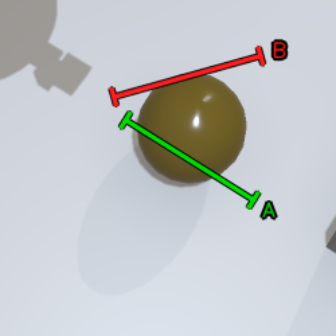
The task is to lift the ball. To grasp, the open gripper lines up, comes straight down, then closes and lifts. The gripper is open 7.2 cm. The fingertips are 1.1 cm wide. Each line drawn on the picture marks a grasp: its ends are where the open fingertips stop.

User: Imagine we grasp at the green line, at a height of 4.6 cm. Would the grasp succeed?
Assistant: No
